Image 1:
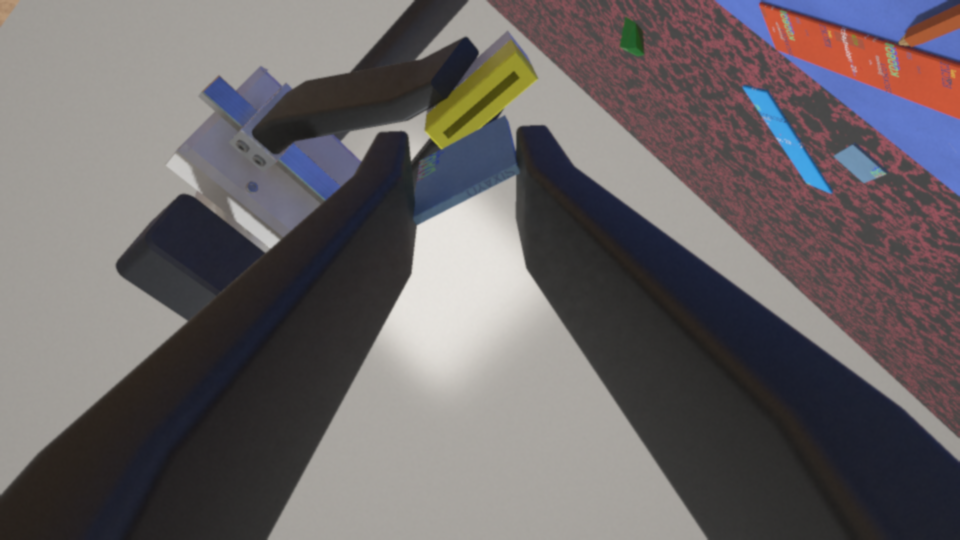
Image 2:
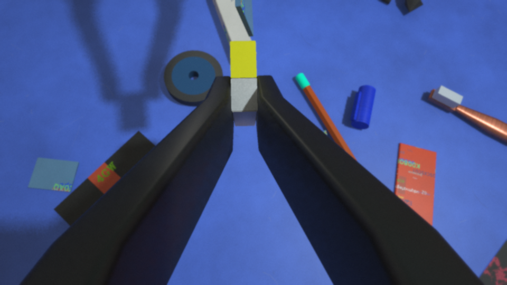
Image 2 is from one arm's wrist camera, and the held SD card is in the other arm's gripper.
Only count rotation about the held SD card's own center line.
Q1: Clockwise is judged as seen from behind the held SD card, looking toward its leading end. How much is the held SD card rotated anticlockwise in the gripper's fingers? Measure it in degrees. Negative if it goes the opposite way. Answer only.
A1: 27
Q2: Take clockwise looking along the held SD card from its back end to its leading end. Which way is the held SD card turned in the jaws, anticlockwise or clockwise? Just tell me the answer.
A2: anticlockwise
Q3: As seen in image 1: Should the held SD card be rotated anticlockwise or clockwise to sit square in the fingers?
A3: clockwise
